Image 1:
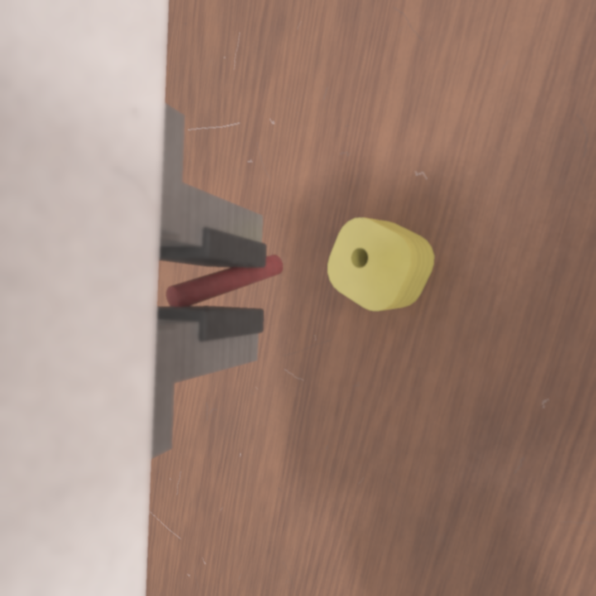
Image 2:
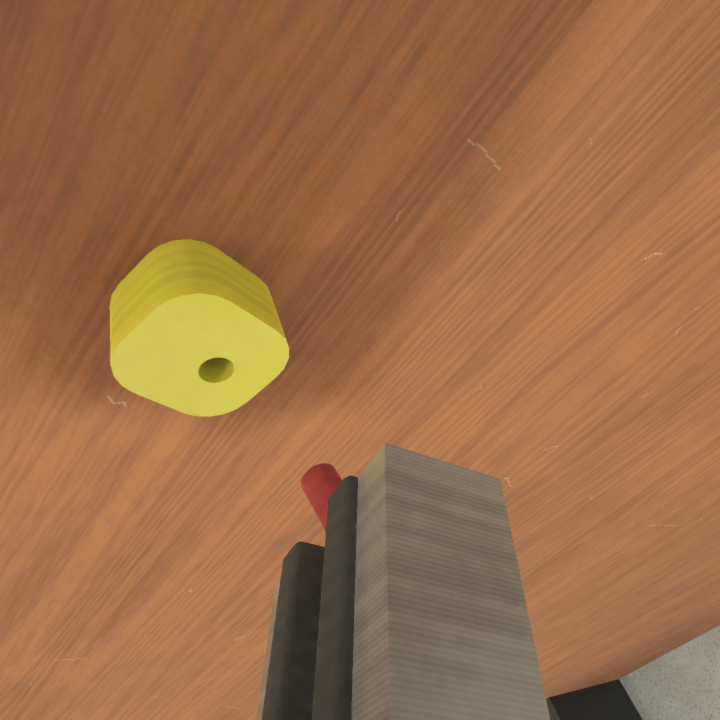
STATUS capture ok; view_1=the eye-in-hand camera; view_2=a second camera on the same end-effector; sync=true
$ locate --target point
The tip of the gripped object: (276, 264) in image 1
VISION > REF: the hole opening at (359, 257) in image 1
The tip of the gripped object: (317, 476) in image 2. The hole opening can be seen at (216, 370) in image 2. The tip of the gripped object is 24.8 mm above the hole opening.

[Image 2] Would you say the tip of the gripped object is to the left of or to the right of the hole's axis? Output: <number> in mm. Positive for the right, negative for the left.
11.7

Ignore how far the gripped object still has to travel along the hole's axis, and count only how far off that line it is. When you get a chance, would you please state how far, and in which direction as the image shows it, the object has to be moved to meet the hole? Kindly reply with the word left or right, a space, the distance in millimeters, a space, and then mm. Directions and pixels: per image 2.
left 11.7 mm

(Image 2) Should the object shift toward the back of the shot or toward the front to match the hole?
Toward the front

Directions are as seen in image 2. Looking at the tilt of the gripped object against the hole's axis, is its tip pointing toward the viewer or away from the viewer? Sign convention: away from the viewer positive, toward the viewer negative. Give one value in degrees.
11

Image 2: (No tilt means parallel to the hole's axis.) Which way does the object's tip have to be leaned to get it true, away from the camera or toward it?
Toward

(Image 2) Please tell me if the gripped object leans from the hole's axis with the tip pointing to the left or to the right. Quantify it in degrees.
9° left

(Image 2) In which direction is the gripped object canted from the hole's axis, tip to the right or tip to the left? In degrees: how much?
9° left
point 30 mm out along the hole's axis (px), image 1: (296, 256)
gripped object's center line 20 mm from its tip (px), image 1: (221, 282)
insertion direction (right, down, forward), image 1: [0.65, -0.05, 0.75]
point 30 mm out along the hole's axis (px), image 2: (245, 516)
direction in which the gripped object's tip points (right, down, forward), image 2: [-0.45, -0.50, 0.74]
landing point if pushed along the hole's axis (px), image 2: (283, 368)
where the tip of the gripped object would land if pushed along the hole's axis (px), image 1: (328, 264)
